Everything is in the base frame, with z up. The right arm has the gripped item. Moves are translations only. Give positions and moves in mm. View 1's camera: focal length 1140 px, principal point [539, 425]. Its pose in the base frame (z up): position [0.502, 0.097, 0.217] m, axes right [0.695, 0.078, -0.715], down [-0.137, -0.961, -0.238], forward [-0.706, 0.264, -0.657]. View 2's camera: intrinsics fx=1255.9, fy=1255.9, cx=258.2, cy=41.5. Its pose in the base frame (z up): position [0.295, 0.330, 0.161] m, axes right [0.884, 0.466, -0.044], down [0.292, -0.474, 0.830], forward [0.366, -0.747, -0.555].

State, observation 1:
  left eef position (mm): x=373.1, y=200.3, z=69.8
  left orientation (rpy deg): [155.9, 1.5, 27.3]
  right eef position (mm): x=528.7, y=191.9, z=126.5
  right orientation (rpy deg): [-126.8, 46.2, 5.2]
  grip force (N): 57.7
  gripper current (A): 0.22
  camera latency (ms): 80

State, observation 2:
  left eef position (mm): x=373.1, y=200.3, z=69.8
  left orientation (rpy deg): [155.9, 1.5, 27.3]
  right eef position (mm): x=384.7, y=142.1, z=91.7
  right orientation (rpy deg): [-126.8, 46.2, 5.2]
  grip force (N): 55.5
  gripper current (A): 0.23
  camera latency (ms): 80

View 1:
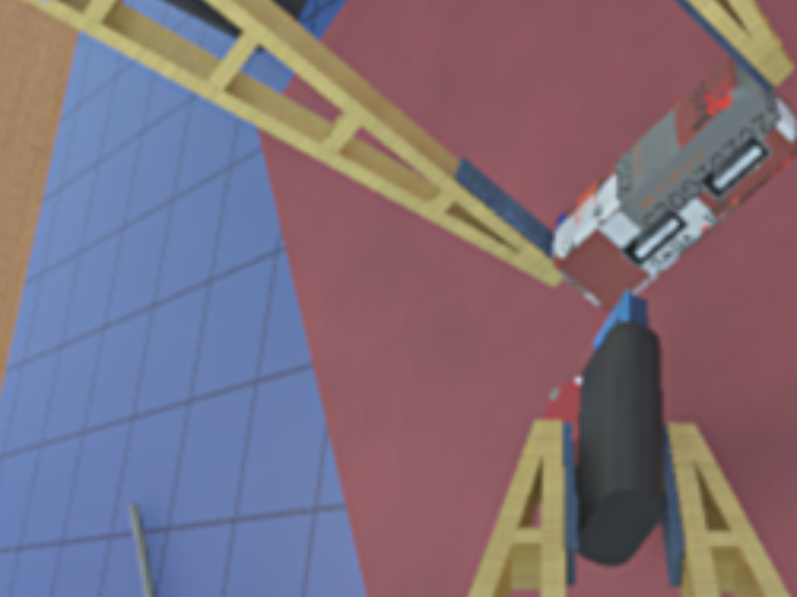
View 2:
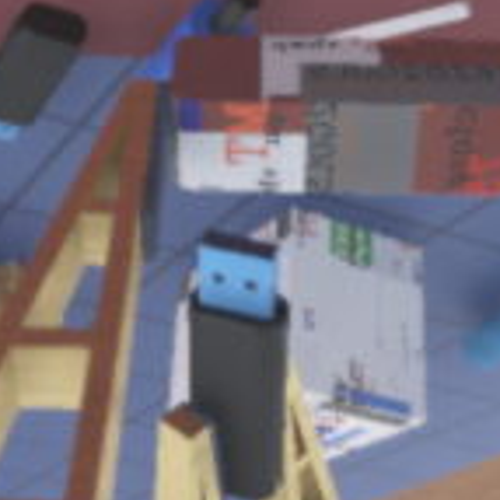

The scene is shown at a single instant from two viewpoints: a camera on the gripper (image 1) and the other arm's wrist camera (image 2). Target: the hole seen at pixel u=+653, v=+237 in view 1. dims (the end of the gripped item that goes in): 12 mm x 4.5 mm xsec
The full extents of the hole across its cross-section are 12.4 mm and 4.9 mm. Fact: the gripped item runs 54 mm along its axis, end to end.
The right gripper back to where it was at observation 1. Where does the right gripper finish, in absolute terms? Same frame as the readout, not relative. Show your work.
Now at x=384.7, y=142.1, z=91.7
Move by x=144.0, y=49.8, z=34.8
x: 384.7 + 144.0 = 528.7
y: 142.1 + 49.8 = 191.9
z: 91.7 + 34.8 = 126.5
Answer: x=528.7, y=191.9, z=126.5
